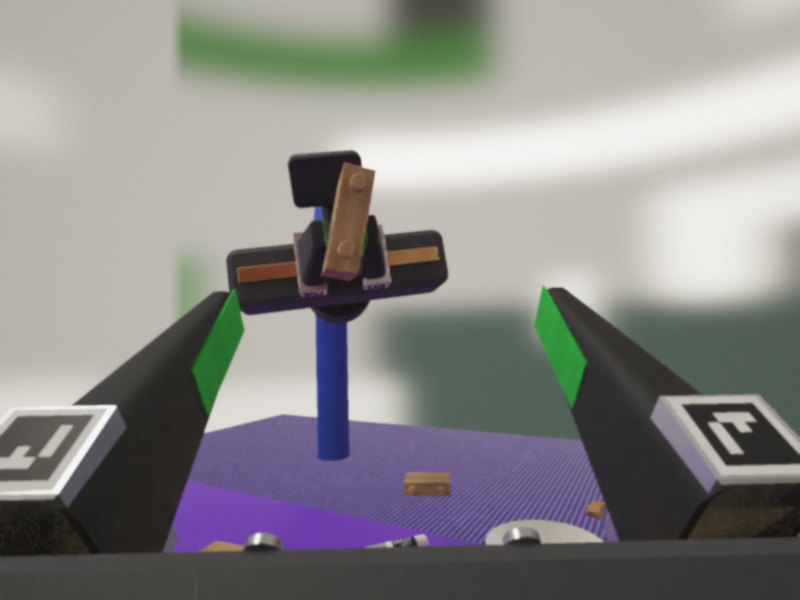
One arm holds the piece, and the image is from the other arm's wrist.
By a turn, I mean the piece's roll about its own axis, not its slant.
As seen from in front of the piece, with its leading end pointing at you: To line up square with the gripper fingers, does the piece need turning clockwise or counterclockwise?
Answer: Counterclockwise
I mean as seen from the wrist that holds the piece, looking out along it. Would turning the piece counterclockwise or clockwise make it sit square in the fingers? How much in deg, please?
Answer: 17.1 degrees clockwise
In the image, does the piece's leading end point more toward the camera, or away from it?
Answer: Toward
